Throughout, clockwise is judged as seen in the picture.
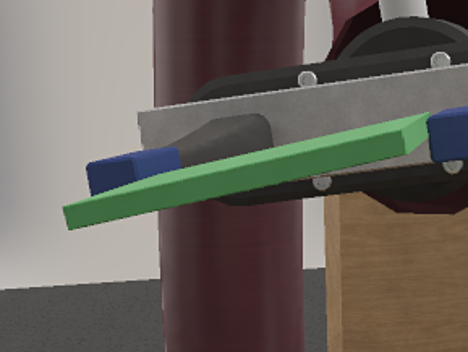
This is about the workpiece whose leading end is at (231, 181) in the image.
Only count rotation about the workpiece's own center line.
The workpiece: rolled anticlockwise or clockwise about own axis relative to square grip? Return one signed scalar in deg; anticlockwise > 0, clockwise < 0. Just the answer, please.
5.0

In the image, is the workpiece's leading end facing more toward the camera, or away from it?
toward

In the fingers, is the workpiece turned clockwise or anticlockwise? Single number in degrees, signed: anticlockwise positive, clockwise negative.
5.0
